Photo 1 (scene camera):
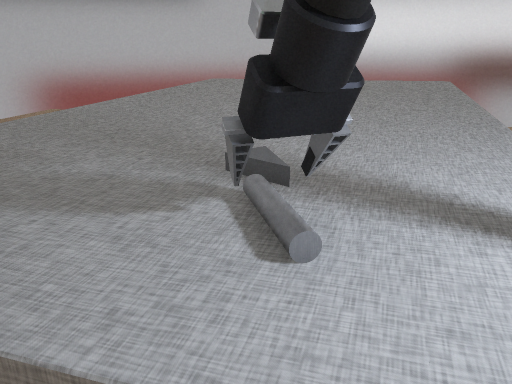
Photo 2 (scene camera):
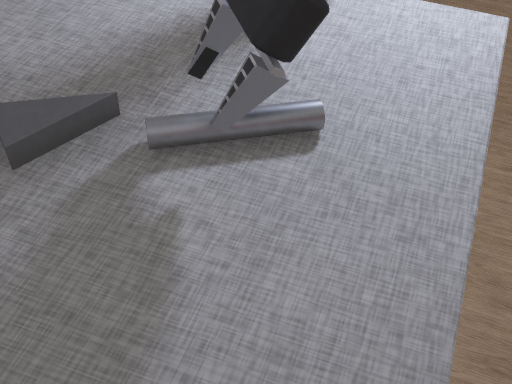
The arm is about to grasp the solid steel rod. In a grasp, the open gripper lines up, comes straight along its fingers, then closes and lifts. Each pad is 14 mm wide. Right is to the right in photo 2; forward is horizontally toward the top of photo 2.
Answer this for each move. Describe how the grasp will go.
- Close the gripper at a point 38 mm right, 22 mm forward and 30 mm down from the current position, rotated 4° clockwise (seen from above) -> It's held firmly, and lifts cleanly.
